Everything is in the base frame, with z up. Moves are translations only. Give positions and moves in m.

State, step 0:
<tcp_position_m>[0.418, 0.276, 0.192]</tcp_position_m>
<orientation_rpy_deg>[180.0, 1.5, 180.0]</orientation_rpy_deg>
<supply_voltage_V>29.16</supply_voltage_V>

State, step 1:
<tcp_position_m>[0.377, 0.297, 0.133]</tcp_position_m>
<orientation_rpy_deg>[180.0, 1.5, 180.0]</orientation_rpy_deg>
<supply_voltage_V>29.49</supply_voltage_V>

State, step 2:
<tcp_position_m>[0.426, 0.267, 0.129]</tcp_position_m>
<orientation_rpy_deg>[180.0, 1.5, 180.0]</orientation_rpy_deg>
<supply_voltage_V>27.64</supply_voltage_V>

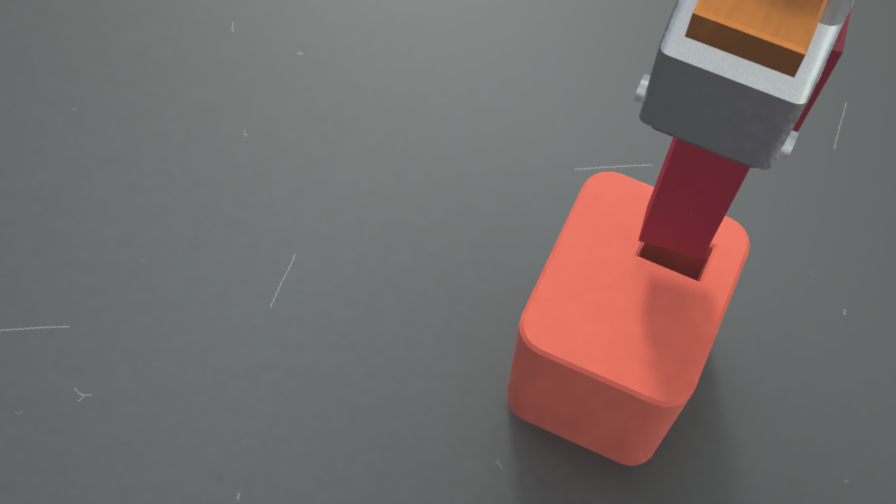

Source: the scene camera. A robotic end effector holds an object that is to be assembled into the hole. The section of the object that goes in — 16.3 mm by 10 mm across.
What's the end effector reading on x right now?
0.426
